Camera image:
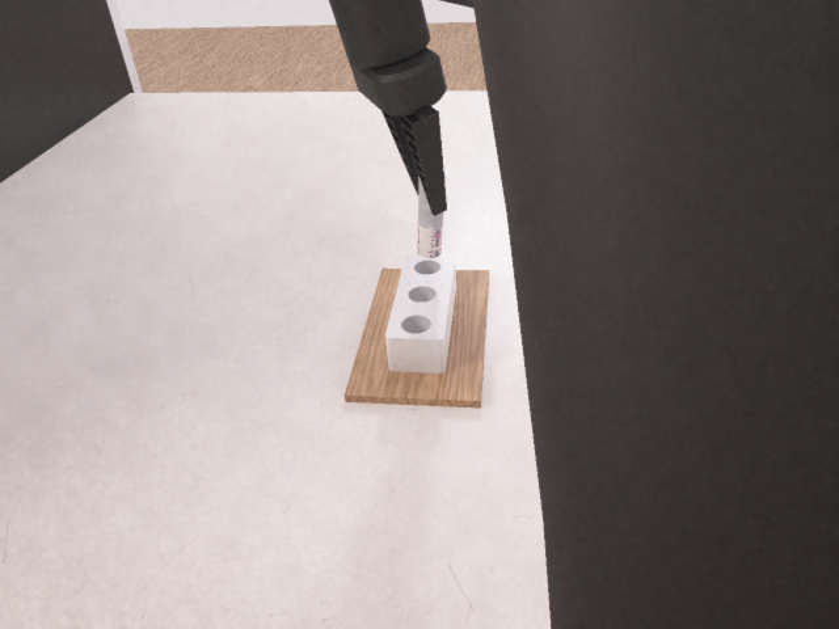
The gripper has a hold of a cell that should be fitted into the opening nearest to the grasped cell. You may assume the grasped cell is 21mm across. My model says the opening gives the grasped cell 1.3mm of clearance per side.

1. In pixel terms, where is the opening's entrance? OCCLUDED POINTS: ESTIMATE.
(427, 267)
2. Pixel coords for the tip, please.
(429, 252)
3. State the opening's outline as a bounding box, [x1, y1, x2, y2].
[414, 260, 440, 274]
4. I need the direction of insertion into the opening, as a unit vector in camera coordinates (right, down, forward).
[0.05, 0.80, 0.59]
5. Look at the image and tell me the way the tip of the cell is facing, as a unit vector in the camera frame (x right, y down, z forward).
[-0.03, 0.83, 0.55]
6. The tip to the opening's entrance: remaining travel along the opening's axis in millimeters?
21.6 mm
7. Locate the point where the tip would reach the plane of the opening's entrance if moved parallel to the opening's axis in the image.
(430, 274)
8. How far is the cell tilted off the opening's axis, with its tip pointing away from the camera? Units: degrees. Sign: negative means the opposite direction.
-3
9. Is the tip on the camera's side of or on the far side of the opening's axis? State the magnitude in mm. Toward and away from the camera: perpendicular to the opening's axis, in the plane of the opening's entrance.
camera's side, 11.0 mm
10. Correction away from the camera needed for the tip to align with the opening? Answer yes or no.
yes
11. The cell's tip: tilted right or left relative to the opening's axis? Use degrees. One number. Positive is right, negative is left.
-5
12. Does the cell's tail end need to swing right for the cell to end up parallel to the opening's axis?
no
